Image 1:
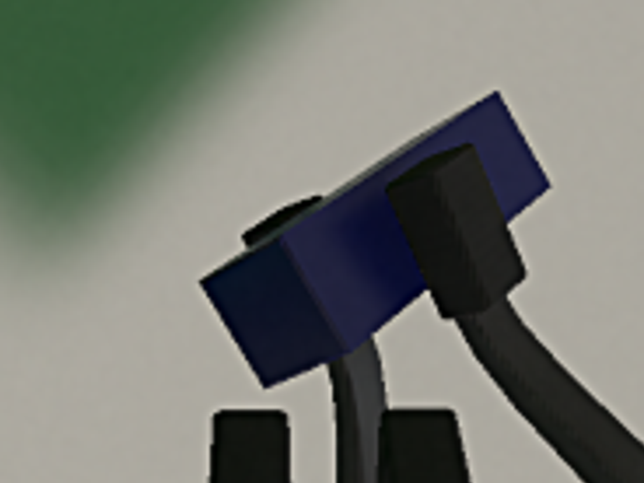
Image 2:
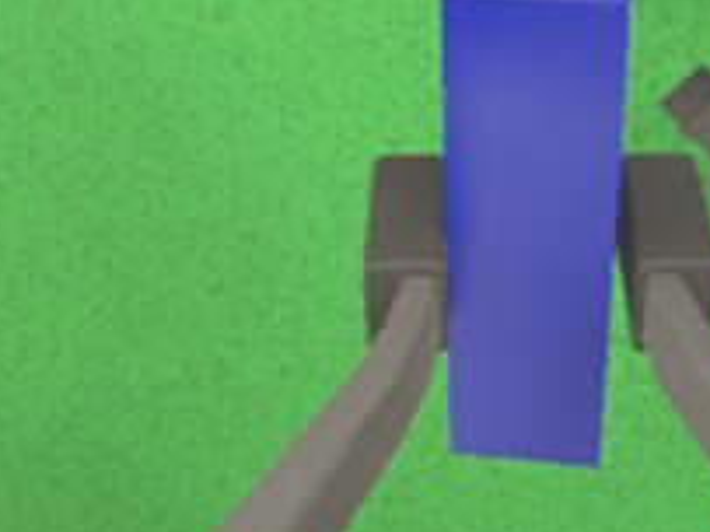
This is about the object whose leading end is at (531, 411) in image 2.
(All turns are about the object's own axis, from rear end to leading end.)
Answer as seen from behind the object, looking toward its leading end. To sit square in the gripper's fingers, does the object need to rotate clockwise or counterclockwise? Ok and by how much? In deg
8.3 degrees counterclockwise

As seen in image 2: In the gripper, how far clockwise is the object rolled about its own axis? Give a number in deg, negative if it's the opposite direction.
8.3

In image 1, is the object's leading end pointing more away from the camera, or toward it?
Toward
